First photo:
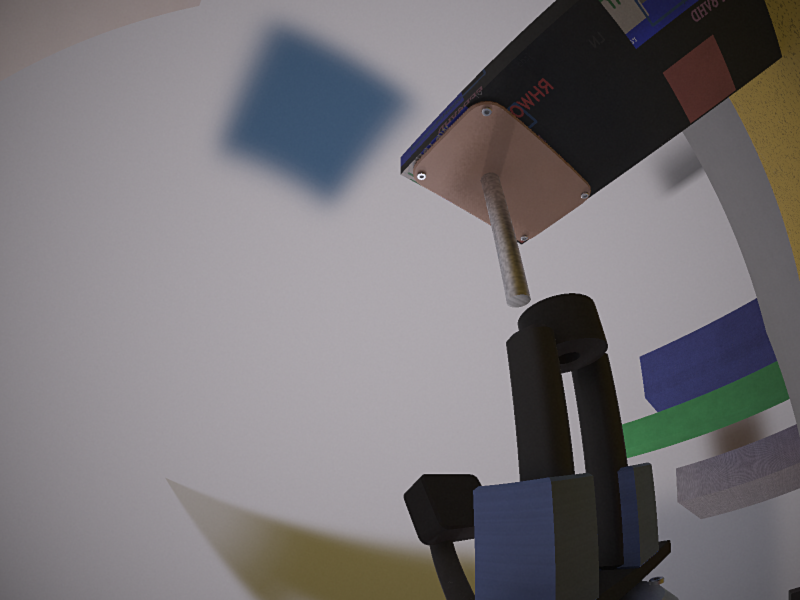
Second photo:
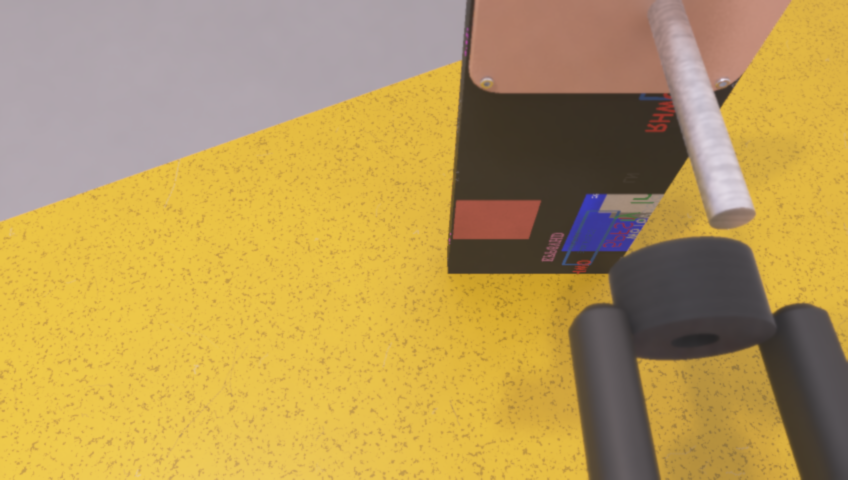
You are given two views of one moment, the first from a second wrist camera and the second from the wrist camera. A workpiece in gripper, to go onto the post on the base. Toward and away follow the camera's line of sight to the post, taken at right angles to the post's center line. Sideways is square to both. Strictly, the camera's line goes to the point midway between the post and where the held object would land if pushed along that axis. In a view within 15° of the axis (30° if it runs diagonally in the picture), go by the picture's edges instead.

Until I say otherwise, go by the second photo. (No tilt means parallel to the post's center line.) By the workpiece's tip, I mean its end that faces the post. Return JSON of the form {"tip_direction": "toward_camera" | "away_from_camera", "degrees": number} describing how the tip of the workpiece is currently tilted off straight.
{"tip_direction": "toward_camera", "degrees": 2}
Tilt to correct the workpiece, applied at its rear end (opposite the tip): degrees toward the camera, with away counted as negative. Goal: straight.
2°
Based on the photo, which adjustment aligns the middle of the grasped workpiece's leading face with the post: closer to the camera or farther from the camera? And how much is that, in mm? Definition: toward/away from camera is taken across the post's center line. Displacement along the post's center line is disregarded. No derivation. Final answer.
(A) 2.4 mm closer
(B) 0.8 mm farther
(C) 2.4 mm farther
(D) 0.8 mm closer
A
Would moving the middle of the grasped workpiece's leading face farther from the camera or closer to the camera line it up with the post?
Closer
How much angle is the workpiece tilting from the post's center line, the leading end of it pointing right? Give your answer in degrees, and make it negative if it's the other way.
1
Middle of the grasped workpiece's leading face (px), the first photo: (556, 315)
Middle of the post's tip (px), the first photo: (518, 301)
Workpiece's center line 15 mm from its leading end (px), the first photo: (566, 355)
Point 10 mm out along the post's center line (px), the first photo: (523, 327)
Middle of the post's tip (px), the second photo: (732, 218)
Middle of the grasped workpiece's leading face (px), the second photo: (677, 266)
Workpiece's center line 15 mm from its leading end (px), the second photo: (693, 335)
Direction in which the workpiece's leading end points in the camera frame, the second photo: [0.00, -0.88, 0.47]
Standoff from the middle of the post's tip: 6.8 mm
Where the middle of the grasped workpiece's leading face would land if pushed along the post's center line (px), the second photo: (670, 238)
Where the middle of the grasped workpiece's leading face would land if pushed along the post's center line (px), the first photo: (552, 298)
